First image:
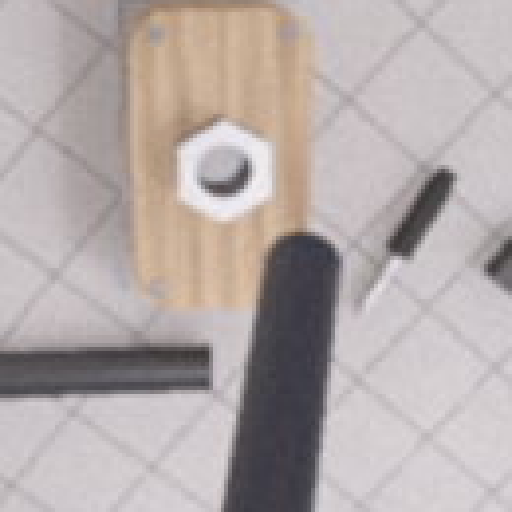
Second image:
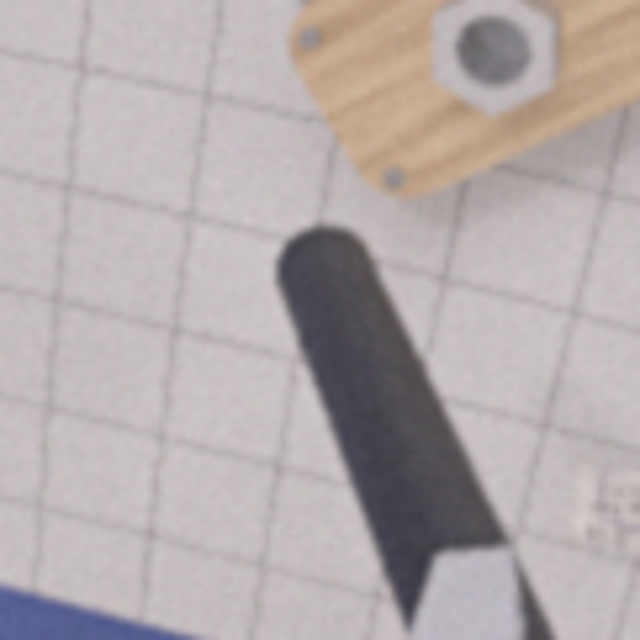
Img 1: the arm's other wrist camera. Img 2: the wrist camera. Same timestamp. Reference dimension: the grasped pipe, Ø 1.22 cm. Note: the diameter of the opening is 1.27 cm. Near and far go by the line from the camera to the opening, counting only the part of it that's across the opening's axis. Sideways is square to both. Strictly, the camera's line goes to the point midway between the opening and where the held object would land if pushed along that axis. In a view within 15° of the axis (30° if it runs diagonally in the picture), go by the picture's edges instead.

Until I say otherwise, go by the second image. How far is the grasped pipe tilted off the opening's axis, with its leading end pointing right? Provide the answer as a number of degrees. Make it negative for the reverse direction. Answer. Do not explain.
-22

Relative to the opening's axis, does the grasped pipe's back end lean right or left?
right

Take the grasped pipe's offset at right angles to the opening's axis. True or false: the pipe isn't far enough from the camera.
False
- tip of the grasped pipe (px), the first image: (303, 262)
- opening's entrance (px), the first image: (224, 171)
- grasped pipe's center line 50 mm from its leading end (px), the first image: (271, 488)
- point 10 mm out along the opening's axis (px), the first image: (229, 181)
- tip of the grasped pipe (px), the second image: (323, 268)
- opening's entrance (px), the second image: (493, 51)
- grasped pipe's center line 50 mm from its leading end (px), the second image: (411, 475)
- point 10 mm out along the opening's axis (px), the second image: (482, 69)
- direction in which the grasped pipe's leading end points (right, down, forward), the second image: [-0.27, -0.61, 0.74]

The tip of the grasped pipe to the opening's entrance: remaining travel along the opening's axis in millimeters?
Unclear from this far: about 81 to 113 mm. A closer look would help.
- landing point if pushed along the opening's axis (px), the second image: (461, 52)
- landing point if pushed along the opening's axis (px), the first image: (234, 149)

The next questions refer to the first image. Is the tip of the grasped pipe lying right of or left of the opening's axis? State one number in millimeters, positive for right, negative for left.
2.3

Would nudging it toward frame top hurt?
Yes

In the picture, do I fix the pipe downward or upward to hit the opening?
Fix it downward in the picture.

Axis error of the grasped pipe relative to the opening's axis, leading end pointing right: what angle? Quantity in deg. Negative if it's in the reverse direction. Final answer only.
13
